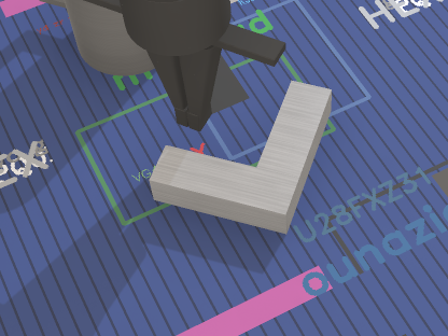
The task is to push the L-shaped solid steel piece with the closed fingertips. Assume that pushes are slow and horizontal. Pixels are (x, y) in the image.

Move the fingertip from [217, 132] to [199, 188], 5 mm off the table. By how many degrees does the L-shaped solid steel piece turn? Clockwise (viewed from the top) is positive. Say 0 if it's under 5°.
-19
